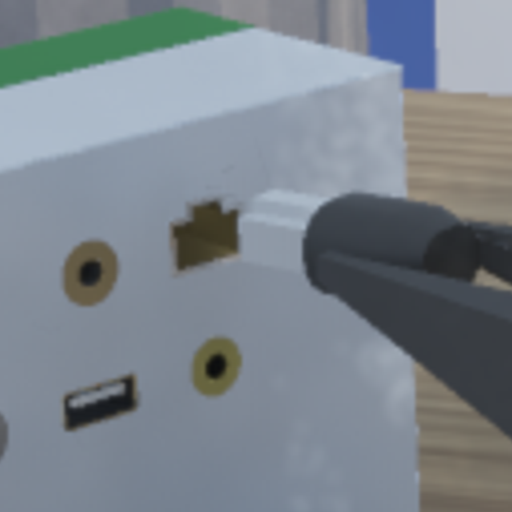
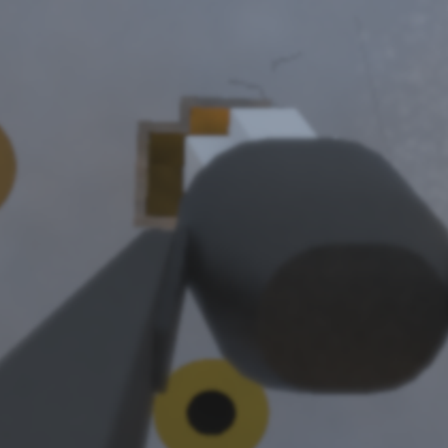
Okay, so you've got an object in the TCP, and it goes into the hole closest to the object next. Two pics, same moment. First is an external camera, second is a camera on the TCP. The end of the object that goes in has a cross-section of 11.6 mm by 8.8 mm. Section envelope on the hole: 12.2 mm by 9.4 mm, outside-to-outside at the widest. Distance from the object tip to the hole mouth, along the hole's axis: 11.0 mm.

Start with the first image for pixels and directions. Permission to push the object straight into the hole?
Not yet. Swing the object's rear end 6 deg toward the bottom of the picture and 7 deg nearer to the camera, pivoting on its tip. Move the object 4 mm toward the bottom of the picture and 1 mm nearer to the camera. Then guide it straight in.

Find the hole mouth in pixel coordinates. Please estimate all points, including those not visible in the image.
[207, 239]

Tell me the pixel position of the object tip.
[265, 229]

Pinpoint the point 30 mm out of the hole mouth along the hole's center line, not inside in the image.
[332, 283]

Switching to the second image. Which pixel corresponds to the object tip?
[259, 178]

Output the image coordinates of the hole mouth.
[222, 177]

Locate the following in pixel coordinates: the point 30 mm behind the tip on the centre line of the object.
[334, 291]

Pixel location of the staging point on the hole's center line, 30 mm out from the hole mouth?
[220, 300]

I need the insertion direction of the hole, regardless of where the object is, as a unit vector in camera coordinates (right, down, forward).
[-0.07, -0.26, 0.96]

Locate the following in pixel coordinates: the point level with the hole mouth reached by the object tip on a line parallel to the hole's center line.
[258, 138]

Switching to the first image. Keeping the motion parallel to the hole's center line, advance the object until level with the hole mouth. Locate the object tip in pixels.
[220, 214]
